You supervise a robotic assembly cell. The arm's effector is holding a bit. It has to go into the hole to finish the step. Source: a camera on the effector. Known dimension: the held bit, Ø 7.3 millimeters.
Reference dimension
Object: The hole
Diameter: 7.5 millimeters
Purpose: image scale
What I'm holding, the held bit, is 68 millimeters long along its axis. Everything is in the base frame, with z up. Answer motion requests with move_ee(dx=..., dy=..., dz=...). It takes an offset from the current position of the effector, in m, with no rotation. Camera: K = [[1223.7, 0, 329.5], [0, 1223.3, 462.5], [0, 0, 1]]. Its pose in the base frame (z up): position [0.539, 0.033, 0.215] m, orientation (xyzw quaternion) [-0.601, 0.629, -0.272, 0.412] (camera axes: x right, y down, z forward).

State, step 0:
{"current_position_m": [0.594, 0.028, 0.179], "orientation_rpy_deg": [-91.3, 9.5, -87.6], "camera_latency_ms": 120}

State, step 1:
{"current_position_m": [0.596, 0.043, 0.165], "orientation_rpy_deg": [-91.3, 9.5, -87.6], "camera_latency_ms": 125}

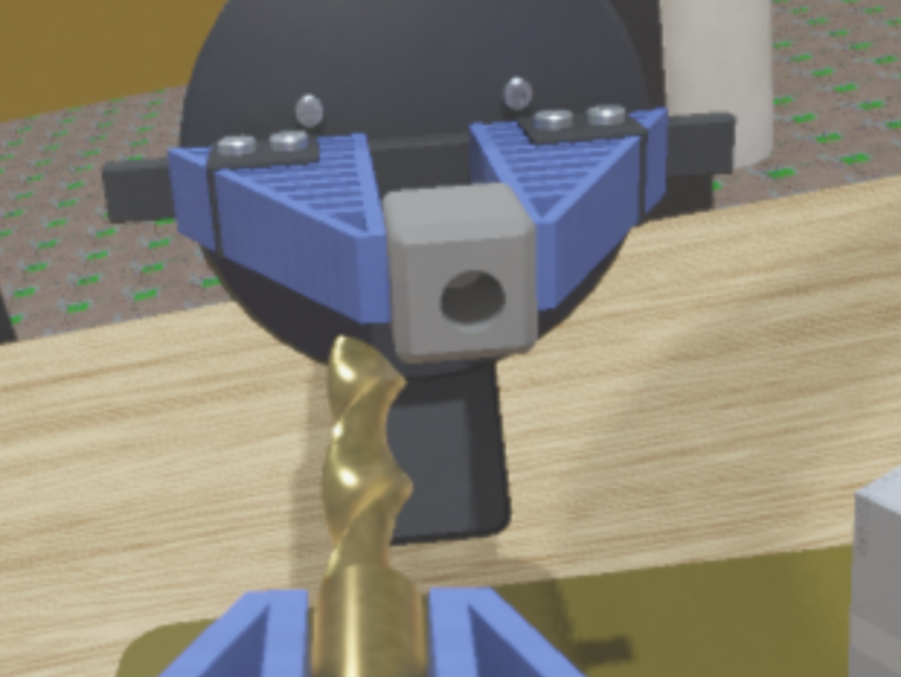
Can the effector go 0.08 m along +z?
move_ee(dx=0.000, dy=0.000, dz=0.080)

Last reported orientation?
[-91.3, 9.5, -87.6]
